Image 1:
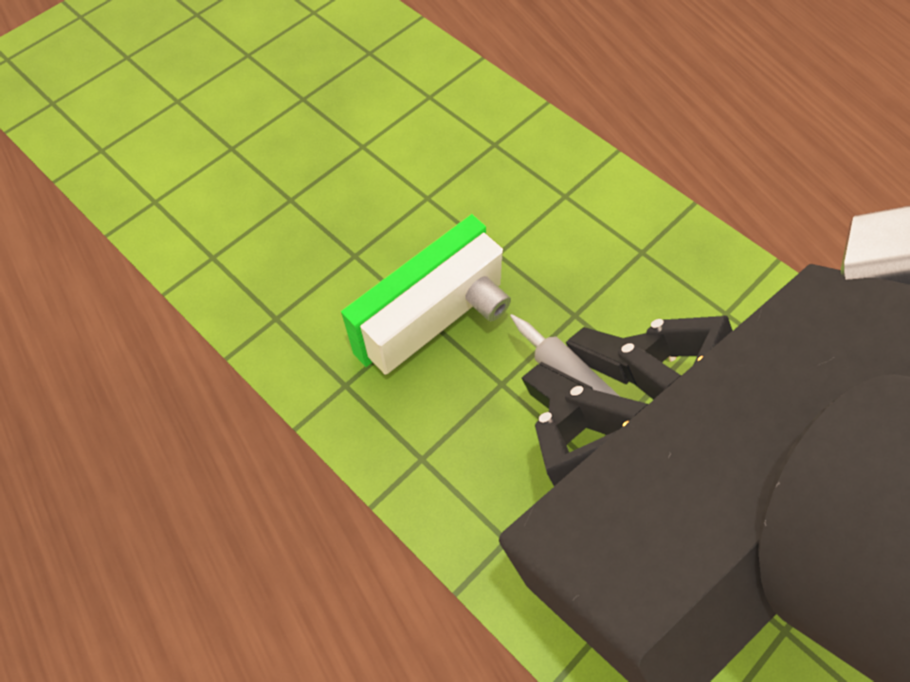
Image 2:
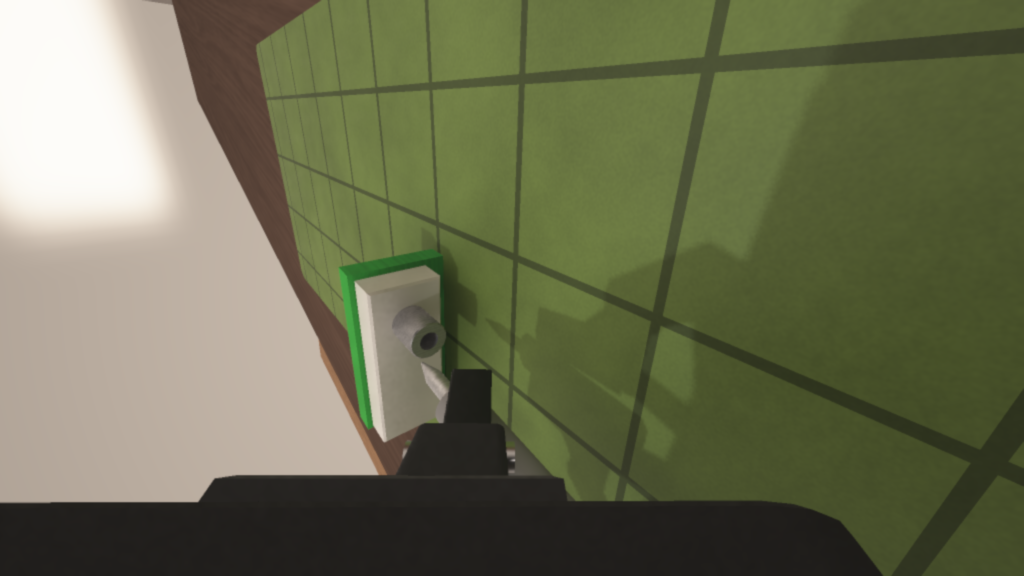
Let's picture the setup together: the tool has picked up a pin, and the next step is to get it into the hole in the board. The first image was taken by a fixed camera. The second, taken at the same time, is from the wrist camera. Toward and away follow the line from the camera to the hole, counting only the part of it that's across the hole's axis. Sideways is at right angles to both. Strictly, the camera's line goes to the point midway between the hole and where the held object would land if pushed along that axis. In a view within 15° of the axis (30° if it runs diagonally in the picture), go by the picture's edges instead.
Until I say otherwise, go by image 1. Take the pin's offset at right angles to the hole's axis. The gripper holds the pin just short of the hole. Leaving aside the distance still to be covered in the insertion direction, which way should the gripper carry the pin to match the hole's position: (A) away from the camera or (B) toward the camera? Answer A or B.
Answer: A
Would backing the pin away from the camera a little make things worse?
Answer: No
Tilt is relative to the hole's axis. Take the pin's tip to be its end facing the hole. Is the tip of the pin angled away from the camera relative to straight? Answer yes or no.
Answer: yes
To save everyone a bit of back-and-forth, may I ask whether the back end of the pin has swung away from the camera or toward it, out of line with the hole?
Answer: Toward
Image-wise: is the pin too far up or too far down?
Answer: Too far up
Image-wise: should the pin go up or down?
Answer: Down
